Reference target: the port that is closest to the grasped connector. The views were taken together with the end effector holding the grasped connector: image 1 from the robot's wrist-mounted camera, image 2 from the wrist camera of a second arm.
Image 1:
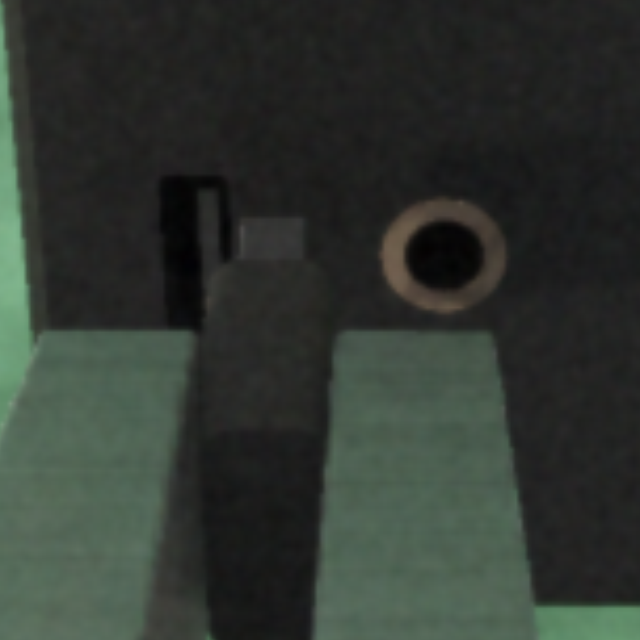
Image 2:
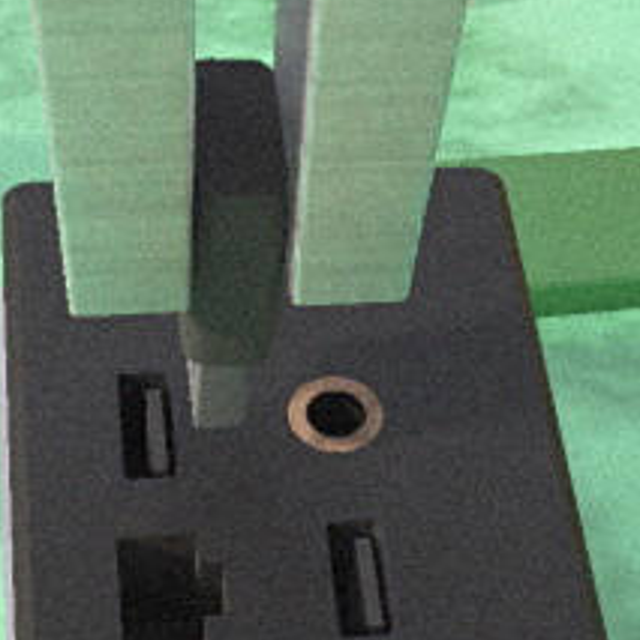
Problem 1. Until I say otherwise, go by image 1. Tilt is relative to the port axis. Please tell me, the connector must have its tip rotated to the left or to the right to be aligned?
To the right.
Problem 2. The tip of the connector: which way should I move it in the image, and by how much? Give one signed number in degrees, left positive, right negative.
-2°
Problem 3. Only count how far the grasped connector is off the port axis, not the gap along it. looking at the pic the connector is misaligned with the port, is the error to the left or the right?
to the right
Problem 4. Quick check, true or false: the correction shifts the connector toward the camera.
False
